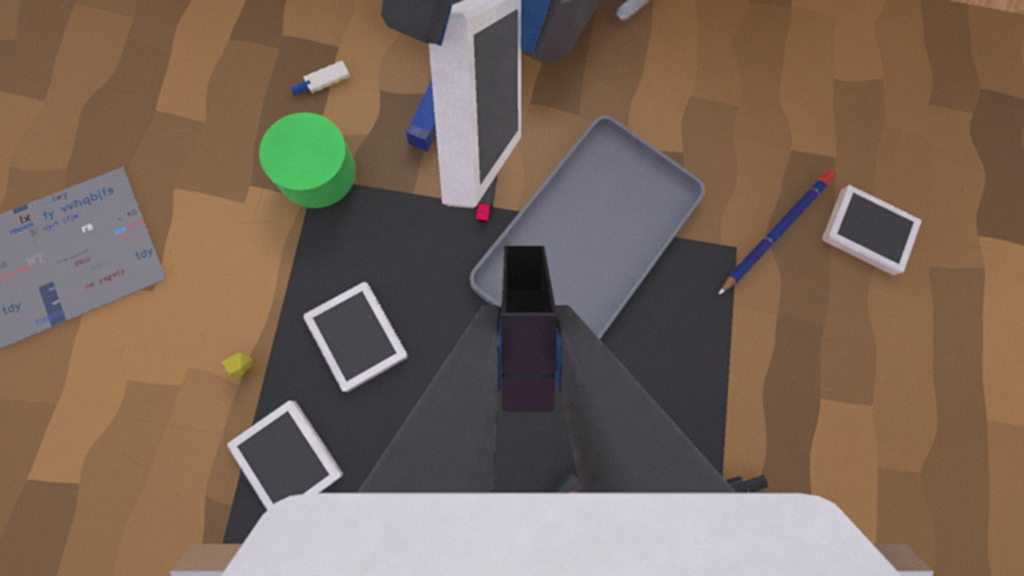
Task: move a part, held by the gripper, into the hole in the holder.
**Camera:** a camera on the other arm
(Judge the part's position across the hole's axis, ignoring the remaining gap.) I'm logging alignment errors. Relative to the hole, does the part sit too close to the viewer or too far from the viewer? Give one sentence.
It sits too far from the viewer.
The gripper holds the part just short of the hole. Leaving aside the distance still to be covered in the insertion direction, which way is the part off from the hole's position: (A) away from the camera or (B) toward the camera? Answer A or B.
A
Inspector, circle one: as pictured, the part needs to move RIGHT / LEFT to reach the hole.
Right
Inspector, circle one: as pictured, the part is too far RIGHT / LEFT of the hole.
Left
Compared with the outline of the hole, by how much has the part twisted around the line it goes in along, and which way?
Clockwise, 13°.
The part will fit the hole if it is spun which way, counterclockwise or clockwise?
counterclockwise
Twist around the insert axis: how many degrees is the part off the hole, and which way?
13°, clockwise
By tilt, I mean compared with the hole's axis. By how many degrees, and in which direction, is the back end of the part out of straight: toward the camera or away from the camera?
11°, toward the camera
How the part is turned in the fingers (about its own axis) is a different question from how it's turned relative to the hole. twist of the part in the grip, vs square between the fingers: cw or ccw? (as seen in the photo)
ccw
